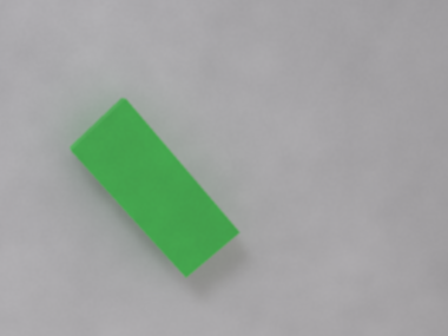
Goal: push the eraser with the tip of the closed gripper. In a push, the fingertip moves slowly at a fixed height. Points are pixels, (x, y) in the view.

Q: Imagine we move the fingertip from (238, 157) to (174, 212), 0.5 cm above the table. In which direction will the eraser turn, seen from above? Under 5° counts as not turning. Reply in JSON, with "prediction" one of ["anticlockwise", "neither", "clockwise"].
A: {"prediction": "clockwise"}
